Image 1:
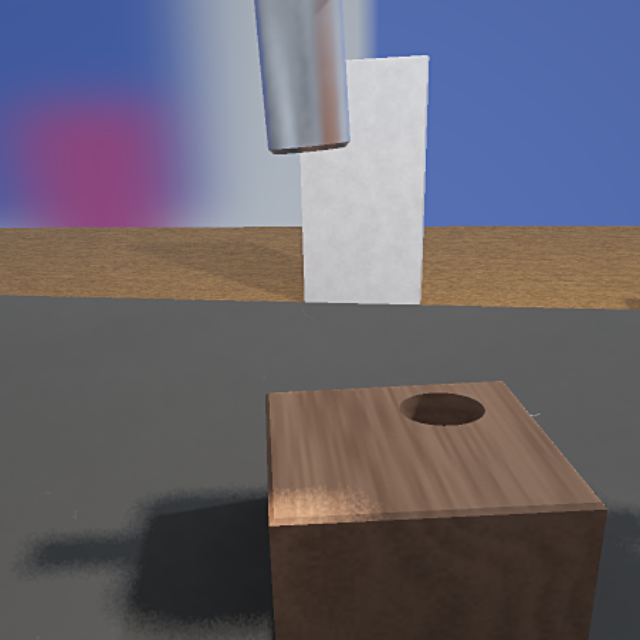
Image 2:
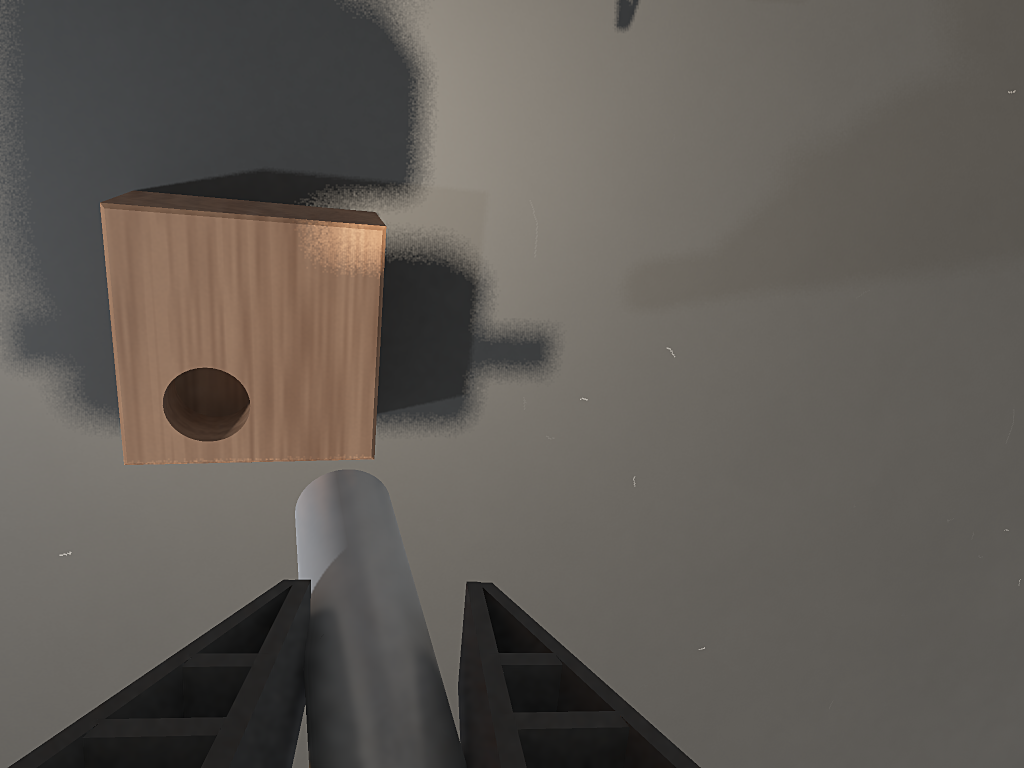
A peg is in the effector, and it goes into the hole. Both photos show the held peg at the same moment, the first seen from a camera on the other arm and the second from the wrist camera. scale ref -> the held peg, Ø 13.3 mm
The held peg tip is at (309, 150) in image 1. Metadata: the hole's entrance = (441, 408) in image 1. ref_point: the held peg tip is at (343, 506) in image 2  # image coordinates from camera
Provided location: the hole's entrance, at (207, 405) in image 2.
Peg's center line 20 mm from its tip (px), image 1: (298, 11)
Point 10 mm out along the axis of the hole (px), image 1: (443, 359)
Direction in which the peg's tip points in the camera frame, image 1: [0.10, 0.93, 0.36]
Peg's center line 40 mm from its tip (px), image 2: (385, 752)
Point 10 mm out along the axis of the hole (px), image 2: (199, 425)
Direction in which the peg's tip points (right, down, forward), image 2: [-0.32, -0.40, 0.86]
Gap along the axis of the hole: 48.5 mm
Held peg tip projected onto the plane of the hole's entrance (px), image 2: (332, 386)
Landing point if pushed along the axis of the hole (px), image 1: (316, 424)
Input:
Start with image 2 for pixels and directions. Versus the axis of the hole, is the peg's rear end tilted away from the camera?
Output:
Yes
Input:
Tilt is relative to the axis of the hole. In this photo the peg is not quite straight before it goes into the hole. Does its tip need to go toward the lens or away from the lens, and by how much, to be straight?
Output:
Away from the lens, 2.4°
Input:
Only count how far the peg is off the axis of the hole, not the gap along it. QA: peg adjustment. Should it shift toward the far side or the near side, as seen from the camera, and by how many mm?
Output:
Far side, 7.5 mm
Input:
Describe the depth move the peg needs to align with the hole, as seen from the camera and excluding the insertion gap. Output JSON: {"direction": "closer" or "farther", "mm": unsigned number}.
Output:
{"direction": "farther", "mm": 7.5}
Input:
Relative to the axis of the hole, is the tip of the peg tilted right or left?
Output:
Left
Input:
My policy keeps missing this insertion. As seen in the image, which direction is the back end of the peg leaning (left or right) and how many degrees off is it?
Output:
Right, 3.2 degrees
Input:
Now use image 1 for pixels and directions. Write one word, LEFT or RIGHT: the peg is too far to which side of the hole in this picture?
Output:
LEFT
